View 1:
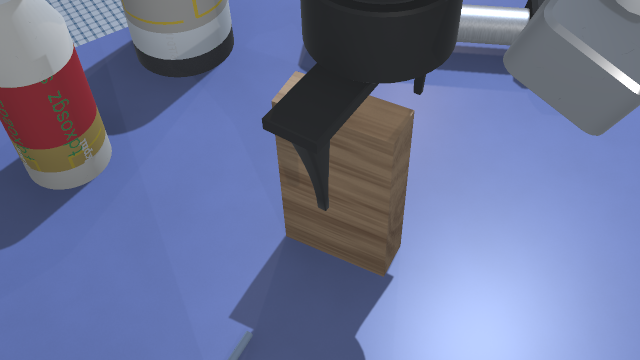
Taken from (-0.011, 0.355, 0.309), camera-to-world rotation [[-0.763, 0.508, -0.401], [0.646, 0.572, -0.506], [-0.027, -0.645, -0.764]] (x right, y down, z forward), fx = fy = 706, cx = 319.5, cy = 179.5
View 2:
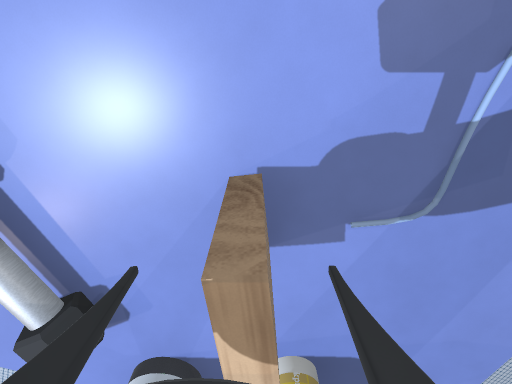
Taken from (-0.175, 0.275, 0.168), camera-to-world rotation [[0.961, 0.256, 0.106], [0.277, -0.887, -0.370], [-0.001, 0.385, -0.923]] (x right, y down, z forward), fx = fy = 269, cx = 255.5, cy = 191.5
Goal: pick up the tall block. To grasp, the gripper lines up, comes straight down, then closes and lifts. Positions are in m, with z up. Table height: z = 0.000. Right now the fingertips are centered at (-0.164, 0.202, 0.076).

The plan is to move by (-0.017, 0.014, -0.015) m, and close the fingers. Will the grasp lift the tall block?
No

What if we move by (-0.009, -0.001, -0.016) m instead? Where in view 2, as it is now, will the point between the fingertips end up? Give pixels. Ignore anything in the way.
(216, 243)

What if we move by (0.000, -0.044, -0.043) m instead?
(221, 278)

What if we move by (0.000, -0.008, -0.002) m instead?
(228, 281)
